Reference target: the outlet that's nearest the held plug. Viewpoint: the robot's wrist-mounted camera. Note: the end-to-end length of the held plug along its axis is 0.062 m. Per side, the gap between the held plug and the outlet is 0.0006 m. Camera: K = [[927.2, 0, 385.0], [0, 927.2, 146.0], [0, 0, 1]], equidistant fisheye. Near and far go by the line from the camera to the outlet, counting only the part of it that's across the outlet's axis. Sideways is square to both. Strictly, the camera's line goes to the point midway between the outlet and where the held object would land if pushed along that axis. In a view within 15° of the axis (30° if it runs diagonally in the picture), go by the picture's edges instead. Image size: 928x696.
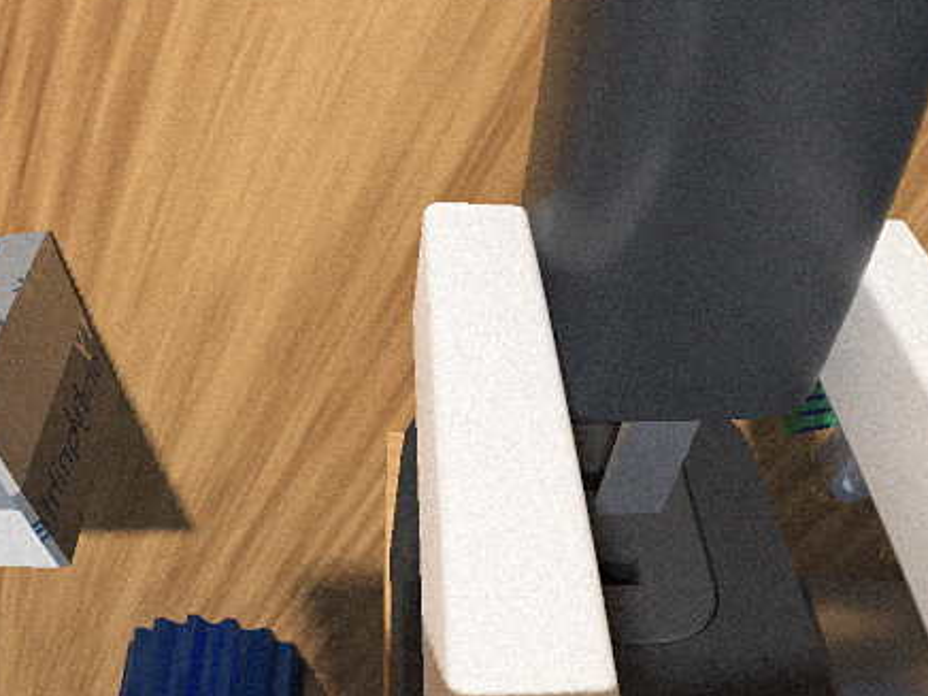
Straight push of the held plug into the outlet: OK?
Yes. It's lined up and straight, so push it straight in.
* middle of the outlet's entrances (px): (593, 523)
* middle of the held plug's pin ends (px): (615, 458)
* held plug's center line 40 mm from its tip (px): (725, 97)
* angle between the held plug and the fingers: 90°
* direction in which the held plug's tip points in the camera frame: [-0.06, 0.86, 0.51]
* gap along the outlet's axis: 11.2 mm
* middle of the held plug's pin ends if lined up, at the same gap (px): (617, 457)
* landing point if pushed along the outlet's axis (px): (591, 525)
